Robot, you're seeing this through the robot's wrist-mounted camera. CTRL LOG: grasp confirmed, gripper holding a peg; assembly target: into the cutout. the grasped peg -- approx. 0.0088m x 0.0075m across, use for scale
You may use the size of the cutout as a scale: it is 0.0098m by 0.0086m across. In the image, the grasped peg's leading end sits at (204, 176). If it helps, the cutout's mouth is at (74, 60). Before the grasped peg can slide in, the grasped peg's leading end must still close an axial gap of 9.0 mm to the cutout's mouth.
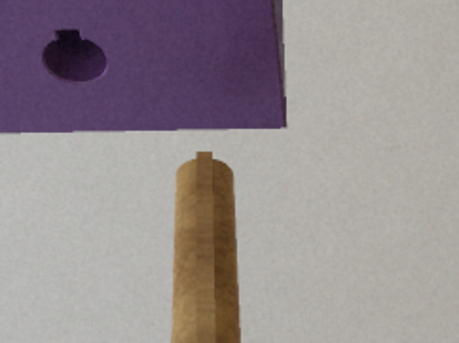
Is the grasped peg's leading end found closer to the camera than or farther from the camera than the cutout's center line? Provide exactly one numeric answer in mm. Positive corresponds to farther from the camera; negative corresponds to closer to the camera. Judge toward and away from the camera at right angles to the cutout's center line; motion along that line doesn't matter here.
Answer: 7.2
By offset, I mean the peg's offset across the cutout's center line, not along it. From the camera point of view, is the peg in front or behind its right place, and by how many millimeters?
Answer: Behind, 7.2 mm
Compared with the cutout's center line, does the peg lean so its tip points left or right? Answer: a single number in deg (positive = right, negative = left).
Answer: -4
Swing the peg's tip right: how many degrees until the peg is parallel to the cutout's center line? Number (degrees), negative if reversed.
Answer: 4
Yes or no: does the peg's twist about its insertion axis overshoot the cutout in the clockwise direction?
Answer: Yes
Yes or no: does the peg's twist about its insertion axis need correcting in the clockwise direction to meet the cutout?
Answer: No
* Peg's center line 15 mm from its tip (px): (205, 297)
